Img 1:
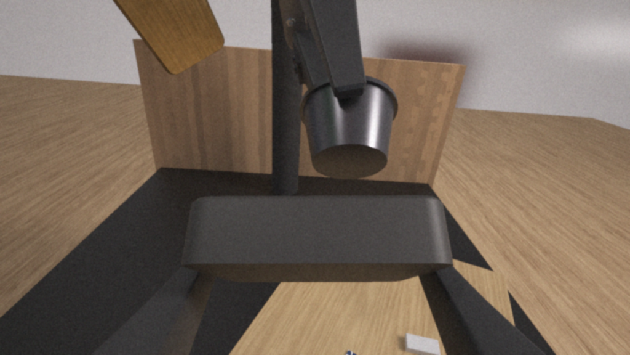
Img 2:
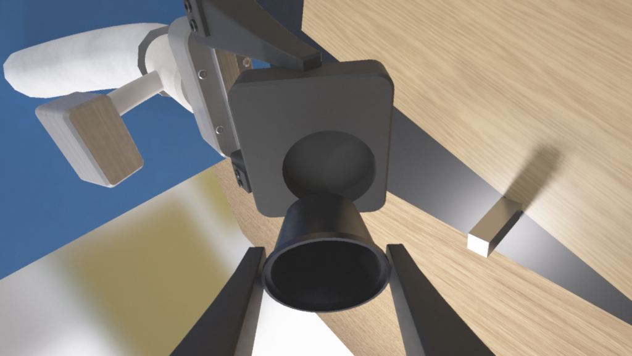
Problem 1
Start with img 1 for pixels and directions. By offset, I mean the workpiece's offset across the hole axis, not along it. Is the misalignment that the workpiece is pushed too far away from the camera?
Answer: No
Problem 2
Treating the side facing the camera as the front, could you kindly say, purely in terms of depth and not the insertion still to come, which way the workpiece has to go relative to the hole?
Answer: Toward the back
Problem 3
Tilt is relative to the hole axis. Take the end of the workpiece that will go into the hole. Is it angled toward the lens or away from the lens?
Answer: Toward the lens
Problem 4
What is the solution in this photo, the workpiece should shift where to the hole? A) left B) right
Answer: A
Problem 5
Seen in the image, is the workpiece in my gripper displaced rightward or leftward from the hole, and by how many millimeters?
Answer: Rightward, 5.1 mm
